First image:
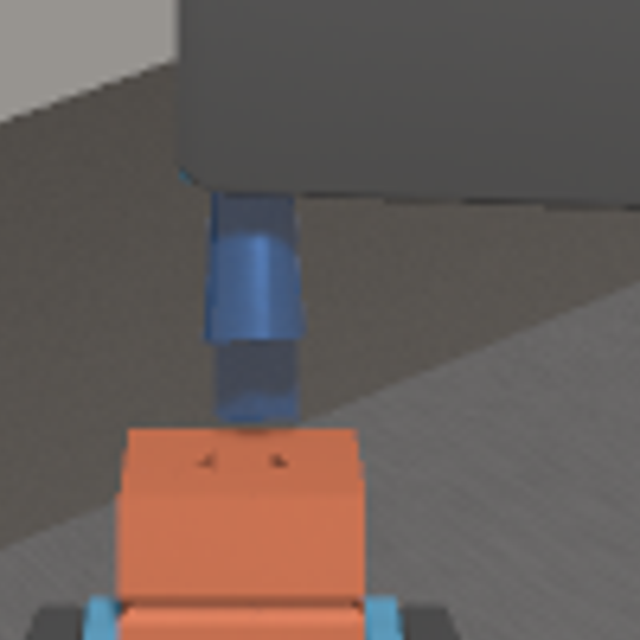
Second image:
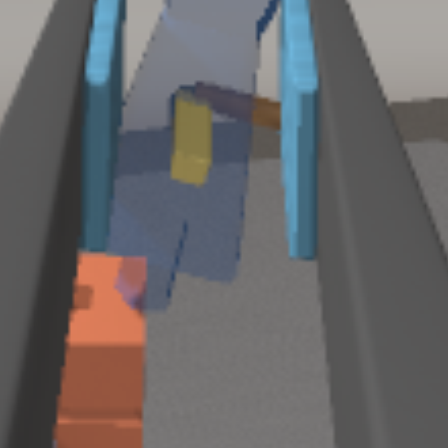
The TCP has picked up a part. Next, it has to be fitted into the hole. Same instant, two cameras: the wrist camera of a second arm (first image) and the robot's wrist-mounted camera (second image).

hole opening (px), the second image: (66, 296)
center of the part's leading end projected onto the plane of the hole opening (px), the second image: (142, 304)
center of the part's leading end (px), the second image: (143, 297)
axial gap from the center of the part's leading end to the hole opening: 0.6 mm
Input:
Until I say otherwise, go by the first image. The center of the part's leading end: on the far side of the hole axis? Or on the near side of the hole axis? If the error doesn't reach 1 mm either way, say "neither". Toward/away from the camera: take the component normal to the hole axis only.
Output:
far side
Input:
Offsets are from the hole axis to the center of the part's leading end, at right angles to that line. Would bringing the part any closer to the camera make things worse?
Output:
No
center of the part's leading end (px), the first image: (256, 420)
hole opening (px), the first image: (242, 461)
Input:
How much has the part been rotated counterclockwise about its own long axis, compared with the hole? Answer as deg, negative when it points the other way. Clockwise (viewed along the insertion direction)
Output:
-1
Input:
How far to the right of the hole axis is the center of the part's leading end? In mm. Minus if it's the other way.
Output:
0.8
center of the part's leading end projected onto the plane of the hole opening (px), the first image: (256, 430)
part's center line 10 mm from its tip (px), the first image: (254, 255)
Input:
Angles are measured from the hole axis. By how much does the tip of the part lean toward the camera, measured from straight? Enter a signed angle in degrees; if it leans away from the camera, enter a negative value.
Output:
13°
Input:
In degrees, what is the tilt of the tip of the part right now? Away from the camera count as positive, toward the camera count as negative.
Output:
-13°
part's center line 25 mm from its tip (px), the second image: (209, 32)
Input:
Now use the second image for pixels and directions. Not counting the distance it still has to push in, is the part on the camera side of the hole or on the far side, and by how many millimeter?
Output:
On the camera side, 1.1 mm.
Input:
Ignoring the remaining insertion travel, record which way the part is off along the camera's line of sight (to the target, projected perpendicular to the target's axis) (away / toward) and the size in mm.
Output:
Toward, 1.1 mm
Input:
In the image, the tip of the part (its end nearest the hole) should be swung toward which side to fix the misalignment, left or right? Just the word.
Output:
right
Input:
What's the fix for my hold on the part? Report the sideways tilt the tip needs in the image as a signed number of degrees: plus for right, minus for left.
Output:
13°
